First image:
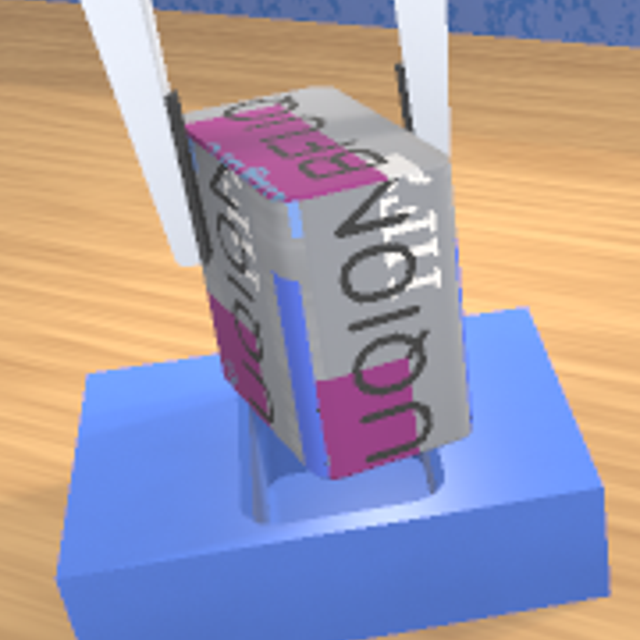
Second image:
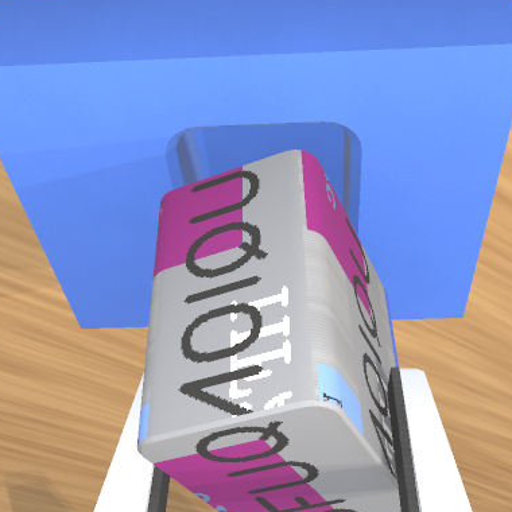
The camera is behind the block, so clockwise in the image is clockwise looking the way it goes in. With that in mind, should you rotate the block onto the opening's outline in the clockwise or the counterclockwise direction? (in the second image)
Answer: Rotate it in the clockwise direction.
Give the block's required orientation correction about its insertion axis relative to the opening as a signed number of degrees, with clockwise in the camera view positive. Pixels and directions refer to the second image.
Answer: 20°
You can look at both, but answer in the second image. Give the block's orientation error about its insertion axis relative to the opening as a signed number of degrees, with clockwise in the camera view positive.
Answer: -20°
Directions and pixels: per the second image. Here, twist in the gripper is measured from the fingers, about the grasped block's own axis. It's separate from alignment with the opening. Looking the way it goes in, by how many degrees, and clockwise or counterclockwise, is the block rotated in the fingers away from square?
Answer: It's rotated 23° counterclockwise away from square.
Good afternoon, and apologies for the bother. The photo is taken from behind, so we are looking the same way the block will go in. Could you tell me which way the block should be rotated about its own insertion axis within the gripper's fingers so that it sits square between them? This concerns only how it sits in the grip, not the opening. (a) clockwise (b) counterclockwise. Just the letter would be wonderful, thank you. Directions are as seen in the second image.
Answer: a
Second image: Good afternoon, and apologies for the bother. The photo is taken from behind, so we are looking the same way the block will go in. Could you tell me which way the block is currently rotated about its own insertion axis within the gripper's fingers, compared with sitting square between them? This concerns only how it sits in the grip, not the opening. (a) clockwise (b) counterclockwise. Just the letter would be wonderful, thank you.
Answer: b
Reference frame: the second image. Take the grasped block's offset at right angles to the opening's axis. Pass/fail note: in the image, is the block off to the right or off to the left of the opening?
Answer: Off to the right
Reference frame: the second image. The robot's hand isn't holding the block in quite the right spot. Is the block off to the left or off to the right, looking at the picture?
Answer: It's off to the right.
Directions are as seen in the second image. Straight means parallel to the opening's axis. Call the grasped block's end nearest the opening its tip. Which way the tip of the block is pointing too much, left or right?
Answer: It points too much to the left.
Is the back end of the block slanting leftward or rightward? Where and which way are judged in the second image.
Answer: It slants rightward.
